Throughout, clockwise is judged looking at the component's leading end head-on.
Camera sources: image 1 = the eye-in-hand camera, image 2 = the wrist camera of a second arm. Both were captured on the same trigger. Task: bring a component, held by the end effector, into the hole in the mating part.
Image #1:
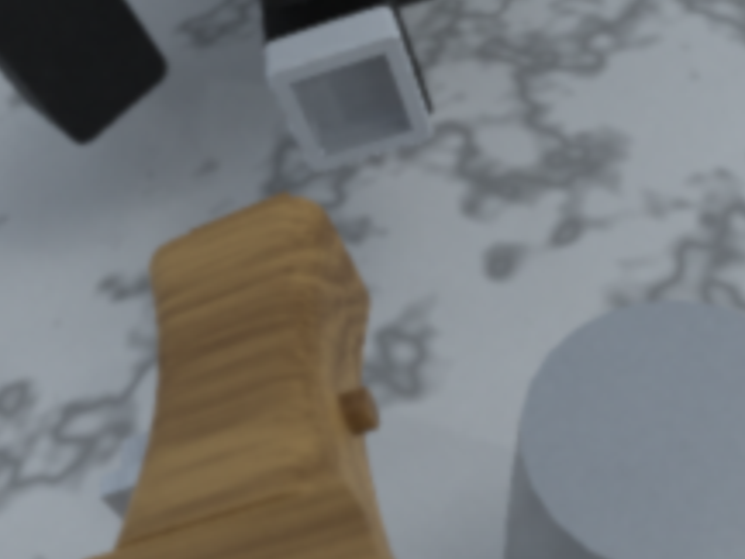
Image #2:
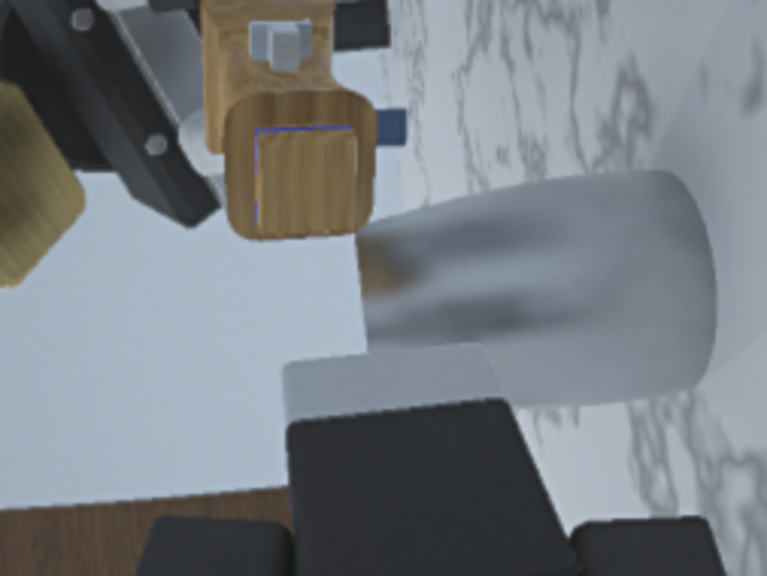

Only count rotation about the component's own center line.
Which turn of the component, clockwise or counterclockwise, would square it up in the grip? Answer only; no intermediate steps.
Counterclockwise
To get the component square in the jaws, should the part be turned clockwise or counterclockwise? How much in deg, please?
Counterclockwise, 26°
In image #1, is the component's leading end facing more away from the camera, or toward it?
Away
